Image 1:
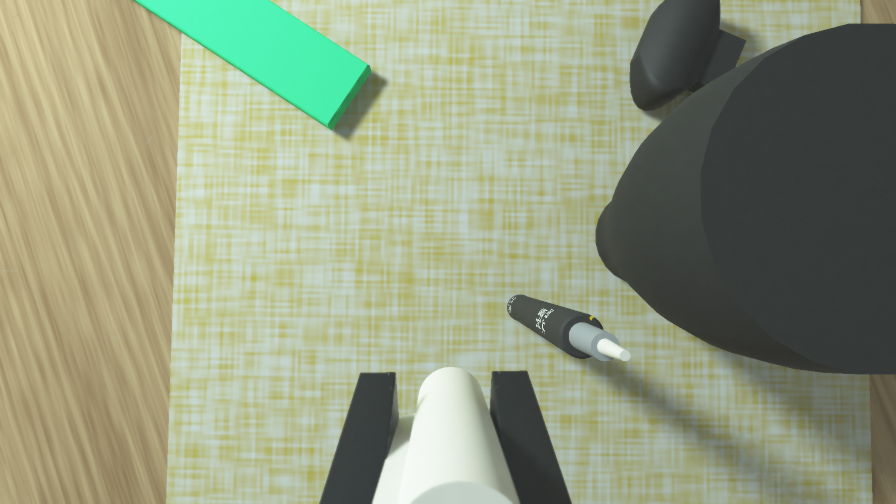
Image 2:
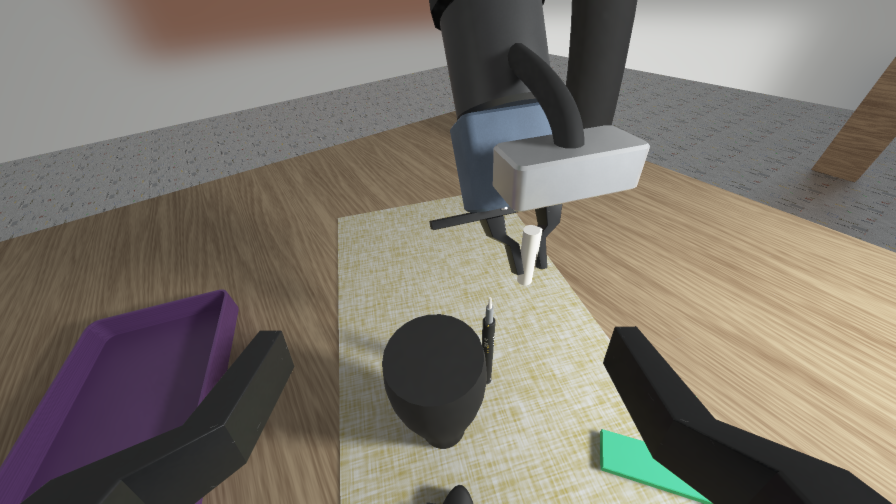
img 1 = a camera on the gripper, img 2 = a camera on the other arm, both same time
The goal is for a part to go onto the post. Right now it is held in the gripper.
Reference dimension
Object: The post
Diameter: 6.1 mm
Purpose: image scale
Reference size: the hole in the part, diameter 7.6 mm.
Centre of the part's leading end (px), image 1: (450, 399)
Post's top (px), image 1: (624, 355)
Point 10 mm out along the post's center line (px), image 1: (647, 366)
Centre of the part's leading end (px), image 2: (524, 280)
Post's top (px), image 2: (490, 297)
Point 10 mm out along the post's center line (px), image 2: (490, 288)
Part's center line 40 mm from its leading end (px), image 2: (530, 239)
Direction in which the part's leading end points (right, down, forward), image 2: [0.05, 0.75, 0.66]
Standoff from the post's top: 1.7 mm
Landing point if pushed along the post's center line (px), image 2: (523, 281)
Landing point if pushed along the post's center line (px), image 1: (450, 396)

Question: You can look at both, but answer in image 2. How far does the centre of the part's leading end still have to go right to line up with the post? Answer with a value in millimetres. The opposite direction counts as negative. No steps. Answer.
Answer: -23.1

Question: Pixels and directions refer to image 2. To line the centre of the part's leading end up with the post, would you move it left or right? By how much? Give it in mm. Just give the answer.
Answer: Left, 23.1 mm

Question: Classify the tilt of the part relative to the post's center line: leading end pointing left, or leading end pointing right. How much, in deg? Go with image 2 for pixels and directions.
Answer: 0 degrees

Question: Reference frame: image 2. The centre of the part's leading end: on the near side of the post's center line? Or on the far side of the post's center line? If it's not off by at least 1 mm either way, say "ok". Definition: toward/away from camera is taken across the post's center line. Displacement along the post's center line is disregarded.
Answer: Far side

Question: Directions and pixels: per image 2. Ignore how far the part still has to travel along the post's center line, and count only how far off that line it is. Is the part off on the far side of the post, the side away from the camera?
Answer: Yes
